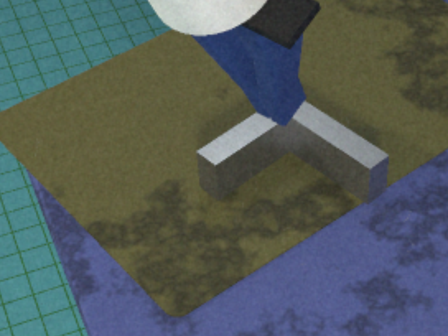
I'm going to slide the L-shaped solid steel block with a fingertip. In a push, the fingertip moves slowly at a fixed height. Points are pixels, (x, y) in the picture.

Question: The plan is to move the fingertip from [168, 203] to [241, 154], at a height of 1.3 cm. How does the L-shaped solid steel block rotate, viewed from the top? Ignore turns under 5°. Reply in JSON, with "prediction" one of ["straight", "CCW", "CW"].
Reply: {"prediction": "CW"}
